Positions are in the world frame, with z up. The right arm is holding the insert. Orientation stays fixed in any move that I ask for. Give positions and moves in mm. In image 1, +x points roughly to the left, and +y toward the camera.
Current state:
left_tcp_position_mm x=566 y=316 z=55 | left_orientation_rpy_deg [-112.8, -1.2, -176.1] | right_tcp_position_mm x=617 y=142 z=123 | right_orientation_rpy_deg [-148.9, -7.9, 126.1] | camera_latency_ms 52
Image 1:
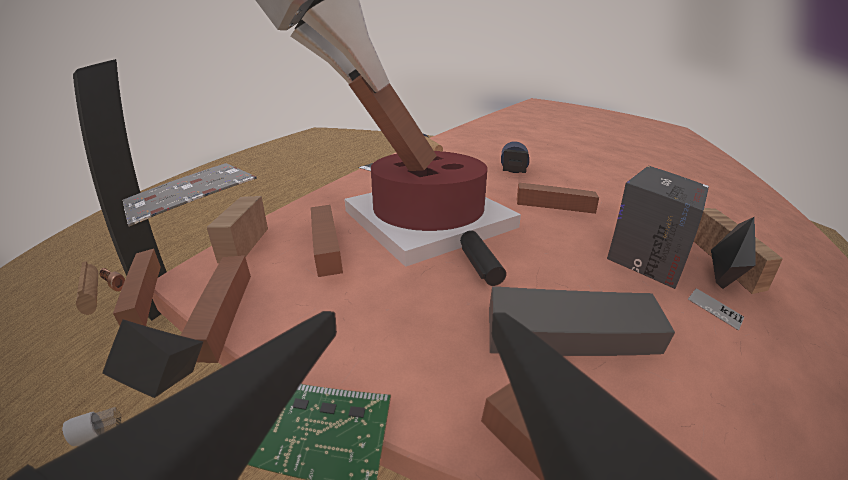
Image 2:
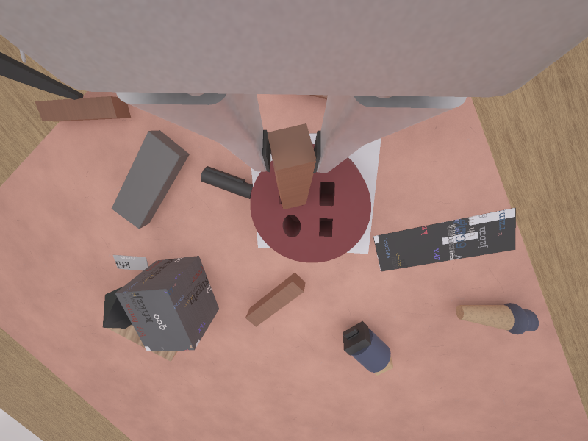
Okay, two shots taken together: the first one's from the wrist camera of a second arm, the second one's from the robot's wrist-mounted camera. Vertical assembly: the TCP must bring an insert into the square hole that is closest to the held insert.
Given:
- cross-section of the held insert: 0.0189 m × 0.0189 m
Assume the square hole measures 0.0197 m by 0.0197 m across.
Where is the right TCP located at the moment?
x=617 y=142 z=123
